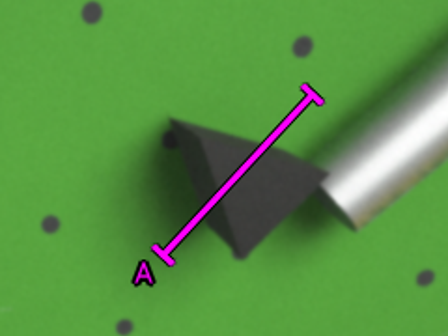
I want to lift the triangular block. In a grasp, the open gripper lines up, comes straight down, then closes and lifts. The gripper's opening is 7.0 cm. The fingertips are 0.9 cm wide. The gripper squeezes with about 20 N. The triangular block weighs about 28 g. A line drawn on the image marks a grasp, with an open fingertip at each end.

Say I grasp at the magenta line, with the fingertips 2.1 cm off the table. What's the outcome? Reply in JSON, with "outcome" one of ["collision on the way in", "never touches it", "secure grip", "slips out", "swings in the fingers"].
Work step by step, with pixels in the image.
Open fingertips: (163, 255) and (312, 94)
Way in: clear.
The fingers overlap it by 2.1 cm from their tips.
Width at the pads: 2.8 cm
Once gripped, the pads press on it about 25° from head-on.
Weight: about 28 g
Center of mass: (237, 177), 0.0 cm horizontally from the middle of where it's gripped
The pads can hold that.
Answer: {"outcome": "secure grip"}
